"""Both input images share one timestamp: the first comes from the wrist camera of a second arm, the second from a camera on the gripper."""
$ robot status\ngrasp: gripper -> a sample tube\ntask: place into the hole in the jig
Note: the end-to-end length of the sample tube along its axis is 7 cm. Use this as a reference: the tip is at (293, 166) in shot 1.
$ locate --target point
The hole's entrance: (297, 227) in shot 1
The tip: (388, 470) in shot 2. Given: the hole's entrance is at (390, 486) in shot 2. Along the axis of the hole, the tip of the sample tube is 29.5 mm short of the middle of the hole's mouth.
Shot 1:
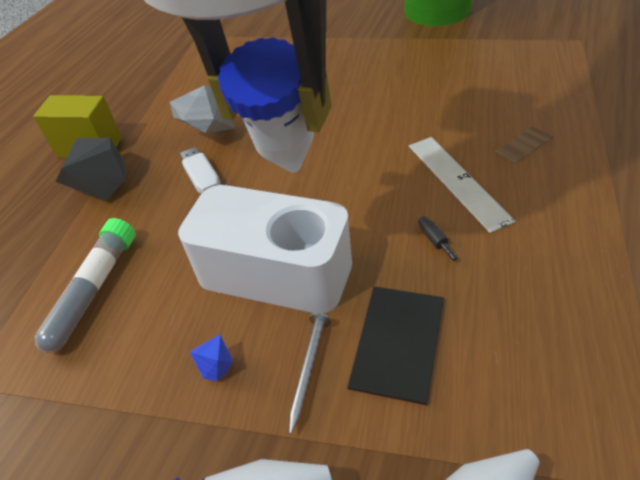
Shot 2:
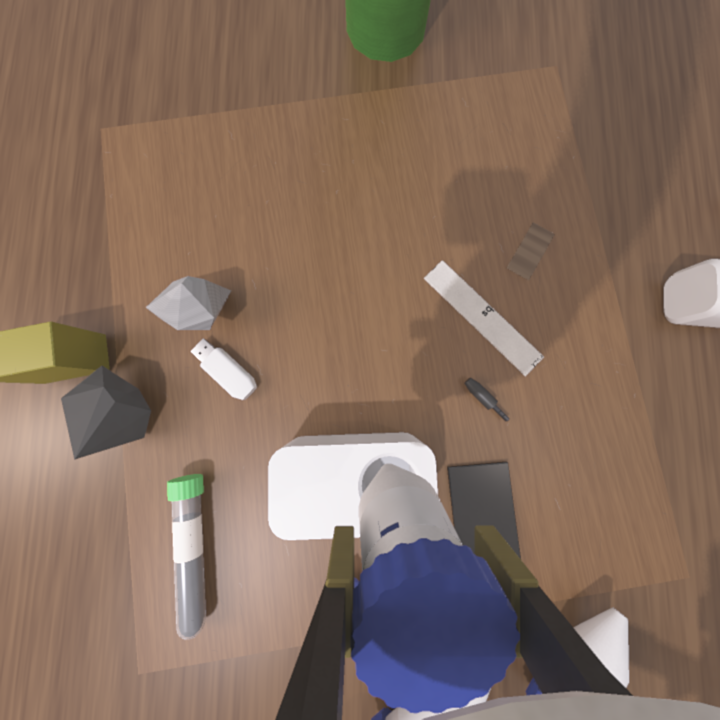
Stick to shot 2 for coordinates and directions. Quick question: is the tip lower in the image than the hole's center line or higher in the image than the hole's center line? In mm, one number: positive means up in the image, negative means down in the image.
+15
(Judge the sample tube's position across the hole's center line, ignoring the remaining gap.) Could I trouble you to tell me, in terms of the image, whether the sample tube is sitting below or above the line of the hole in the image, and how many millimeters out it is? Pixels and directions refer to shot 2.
Above, 15 mm
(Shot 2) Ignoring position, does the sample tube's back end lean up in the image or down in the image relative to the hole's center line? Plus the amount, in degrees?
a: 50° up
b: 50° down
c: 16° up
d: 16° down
d
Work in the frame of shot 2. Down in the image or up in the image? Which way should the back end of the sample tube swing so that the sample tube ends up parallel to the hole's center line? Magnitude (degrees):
Up, 16°
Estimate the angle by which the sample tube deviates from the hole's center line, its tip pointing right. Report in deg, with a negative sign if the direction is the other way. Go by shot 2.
-3
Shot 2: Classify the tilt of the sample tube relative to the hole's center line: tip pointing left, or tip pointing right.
Left
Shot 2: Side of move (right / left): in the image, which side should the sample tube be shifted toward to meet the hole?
Right
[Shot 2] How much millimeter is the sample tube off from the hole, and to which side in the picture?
4 mm to the left
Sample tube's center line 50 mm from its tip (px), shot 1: (272, 103)
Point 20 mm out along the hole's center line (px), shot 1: (292, 200)
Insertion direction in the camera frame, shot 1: [0.09, 0.66, 0.75]
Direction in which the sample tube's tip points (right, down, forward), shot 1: [0.14, 0.42, 0.90]
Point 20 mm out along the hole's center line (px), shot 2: (394, 499)
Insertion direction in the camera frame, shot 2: [0.00, 0.11, 0.99]
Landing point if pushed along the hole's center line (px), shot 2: (383, 457)
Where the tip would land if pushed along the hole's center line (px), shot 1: (301, 206)
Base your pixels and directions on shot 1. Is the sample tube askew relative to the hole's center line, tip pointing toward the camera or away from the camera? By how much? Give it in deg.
Away, 15°
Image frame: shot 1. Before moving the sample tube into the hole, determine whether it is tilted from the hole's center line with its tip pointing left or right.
Right
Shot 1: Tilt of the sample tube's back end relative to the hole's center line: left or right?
Left
